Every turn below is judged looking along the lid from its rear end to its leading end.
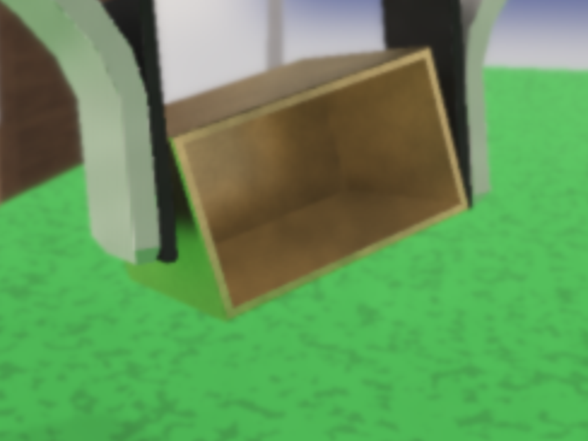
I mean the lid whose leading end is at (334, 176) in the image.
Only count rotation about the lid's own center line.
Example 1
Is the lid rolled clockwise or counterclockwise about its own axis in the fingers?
Clockwise

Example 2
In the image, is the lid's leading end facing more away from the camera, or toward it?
Toward
